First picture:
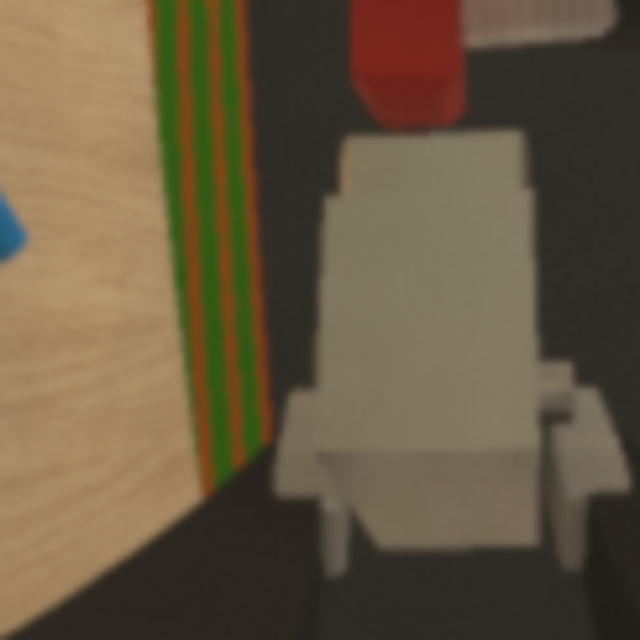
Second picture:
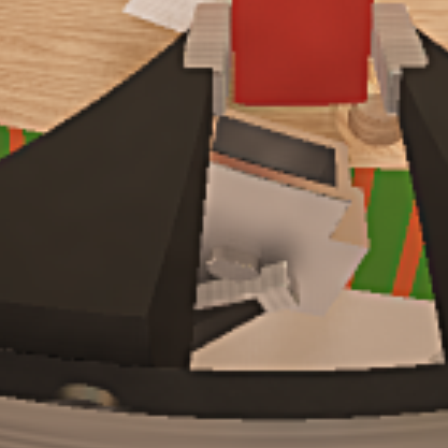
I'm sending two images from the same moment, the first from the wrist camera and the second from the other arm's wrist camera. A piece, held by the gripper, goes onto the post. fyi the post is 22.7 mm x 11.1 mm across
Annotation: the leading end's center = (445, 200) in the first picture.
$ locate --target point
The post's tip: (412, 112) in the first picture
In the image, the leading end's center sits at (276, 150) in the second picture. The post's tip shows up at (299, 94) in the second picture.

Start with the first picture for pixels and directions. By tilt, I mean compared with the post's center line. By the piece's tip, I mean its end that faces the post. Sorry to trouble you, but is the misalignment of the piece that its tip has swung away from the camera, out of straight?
Yes

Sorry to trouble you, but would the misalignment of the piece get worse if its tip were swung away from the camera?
Yes

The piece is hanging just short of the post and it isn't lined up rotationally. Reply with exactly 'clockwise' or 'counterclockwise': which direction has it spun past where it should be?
counterclockwise

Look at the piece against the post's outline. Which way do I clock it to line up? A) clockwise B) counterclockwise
A

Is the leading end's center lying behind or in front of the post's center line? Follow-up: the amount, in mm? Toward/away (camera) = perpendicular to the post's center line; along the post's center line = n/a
4 mm in front

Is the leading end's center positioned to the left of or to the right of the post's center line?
Right

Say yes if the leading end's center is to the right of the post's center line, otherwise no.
Yes

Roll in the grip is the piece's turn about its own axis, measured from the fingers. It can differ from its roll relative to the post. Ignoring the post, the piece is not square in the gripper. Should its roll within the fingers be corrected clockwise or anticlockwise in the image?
Clockwise

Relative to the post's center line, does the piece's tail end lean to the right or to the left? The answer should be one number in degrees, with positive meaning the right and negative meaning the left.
-1
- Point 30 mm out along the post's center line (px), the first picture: (416, 388)
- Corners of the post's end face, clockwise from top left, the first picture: (372, 97), (442, 95), (447, 126), (387, 127)
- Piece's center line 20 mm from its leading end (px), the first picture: (445, 383)
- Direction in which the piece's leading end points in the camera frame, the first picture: [0.02, -0.85, 0.52]
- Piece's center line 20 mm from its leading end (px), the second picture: (240, 222)
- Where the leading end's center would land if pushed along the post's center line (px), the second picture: (276, 105)
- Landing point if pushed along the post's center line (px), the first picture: (443, 104)

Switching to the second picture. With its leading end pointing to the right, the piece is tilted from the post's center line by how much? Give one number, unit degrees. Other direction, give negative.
+20

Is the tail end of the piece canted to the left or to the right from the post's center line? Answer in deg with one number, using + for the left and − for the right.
+20
